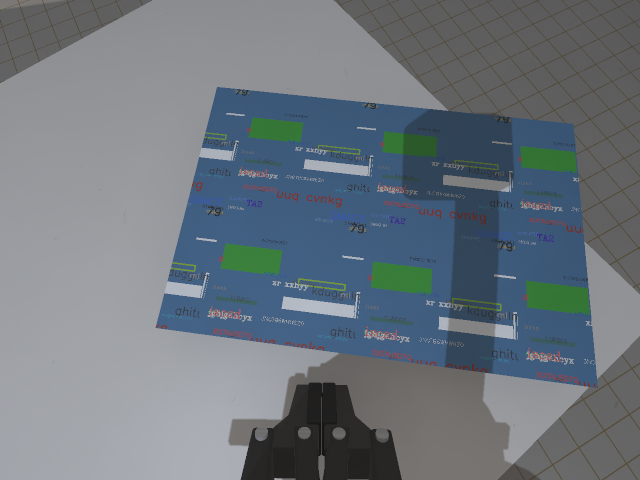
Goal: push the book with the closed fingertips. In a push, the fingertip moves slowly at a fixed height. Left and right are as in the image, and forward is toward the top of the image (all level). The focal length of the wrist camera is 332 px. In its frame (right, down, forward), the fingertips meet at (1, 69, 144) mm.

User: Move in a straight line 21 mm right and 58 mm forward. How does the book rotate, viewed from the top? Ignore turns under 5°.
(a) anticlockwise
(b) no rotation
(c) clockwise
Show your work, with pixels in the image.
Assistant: The push goes from (321, 398) to (364, 267).
In the image, it goes mostly up.
The center of mass is at (378, 224).
The push's line passes through the center of mass.
Pushing up, through the center of mass, slides it with almost no turn.
Answer: b
